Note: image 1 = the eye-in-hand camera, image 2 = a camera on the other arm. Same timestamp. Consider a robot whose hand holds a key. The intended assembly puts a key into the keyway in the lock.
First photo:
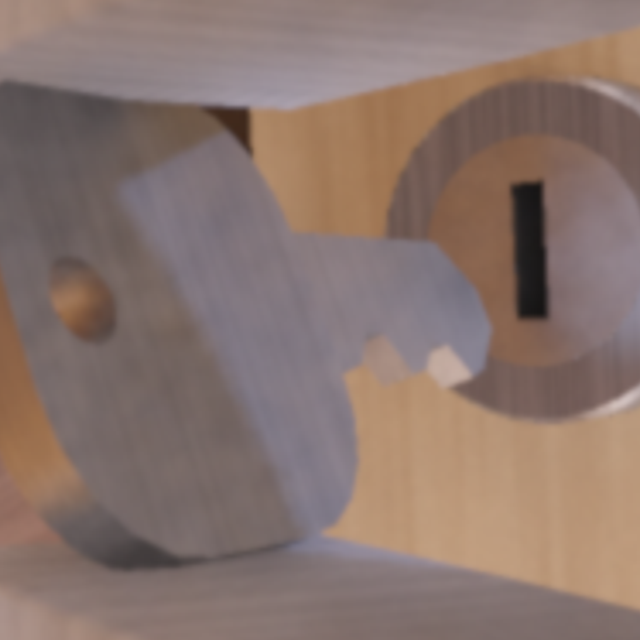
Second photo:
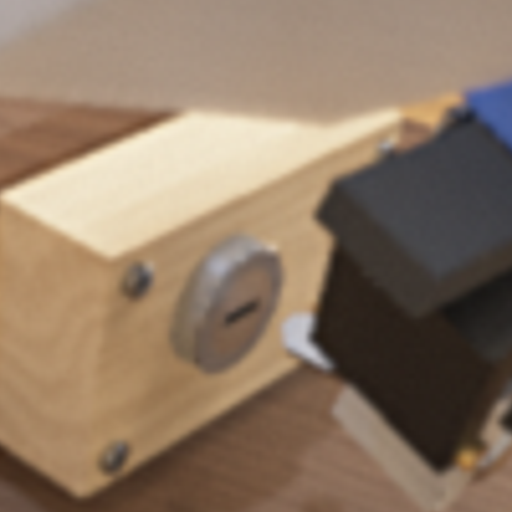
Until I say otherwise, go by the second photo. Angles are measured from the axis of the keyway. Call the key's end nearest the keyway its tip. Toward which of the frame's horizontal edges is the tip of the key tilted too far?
Toward the bottom edge
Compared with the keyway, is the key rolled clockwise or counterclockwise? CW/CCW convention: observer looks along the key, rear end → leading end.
counterclockwise
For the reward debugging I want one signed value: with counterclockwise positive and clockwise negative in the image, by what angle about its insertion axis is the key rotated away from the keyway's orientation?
21°
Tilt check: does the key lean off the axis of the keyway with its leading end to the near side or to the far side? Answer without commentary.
far side
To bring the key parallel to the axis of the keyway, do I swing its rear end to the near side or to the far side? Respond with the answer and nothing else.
far side
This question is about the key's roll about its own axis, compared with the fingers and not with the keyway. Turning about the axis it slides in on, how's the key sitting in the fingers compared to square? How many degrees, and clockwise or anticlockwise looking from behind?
22 degrees anticlockwise
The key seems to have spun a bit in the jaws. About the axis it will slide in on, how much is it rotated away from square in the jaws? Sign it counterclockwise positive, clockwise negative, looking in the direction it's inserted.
22°
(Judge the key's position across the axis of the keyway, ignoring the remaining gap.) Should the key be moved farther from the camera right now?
No
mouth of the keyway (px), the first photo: [530, 251]
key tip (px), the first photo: [469, 315]
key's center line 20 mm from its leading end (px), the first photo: [285, 314]
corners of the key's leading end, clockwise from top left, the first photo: [447, 301], [476, 289], [491, 328], [462, 340]
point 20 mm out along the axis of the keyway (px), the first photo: [336, 262]
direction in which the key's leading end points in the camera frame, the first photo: [0.72, 0.00, 0.69]
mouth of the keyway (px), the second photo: [241, 312]
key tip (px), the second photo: [288, 325]
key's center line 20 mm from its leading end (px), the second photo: [392, 378]
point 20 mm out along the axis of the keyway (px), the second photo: [347, 372]
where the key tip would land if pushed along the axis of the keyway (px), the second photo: [255, 306]
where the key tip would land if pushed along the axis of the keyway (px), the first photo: [525, 308]
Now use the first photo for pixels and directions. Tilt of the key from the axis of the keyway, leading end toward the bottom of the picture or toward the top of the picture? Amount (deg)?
3° down
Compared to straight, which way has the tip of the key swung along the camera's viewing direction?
Away from the camera
